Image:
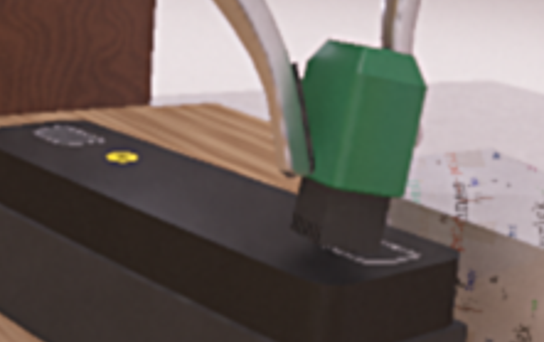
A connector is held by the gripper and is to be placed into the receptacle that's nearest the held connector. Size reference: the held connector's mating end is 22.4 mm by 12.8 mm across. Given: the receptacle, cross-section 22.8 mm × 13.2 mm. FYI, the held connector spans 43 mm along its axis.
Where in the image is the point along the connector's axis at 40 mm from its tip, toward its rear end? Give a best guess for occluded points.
(368, 60)
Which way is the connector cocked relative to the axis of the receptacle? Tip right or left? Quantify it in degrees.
Left, 7.1°
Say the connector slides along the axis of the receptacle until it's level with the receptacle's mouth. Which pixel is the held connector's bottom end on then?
(329, 256)
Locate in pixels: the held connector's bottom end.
(330, 240)
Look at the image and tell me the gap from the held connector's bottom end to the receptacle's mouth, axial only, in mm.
3.5 mm
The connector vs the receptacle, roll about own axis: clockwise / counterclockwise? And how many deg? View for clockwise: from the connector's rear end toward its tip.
Clockwise, 18.7°
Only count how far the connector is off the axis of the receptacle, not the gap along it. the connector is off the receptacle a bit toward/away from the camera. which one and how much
toward, 8.6 mm
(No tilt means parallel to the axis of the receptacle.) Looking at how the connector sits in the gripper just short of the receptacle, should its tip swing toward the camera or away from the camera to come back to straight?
Its tip should swing 8.1° away from the camera.
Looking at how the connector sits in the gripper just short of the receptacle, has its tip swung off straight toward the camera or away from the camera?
Its tip has swung 8.1° toward the camera.
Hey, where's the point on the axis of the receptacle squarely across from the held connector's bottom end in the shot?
(361, 231)
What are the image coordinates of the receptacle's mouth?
(360, 246)
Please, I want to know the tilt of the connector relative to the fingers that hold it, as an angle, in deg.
21.3°
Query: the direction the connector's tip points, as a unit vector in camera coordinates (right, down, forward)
[-0.21, 0.97, 0.14]
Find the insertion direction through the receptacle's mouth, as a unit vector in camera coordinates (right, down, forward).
[-0.10, 0.95, 0.29]
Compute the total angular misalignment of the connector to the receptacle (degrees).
10.8°
